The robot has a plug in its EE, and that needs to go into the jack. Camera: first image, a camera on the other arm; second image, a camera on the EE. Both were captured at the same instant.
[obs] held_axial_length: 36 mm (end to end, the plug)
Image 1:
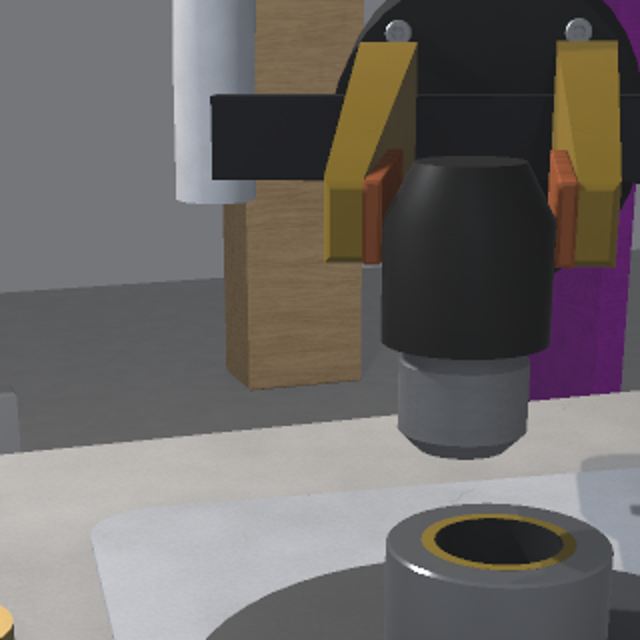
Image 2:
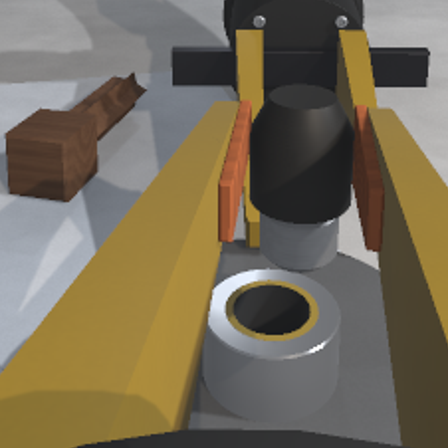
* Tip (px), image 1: [461, 446]
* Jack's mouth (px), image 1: [498, 540]
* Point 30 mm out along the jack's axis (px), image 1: [508, 318]
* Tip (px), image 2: [298, 256]
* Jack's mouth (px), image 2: [271, 308]
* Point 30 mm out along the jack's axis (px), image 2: [274, 181]
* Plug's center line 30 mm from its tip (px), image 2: [302, 125]
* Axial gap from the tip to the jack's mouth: 13.0 mm
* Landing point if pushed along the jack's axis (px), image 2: [296, 310]
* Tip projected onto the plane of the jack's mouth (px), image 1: [457, 539]
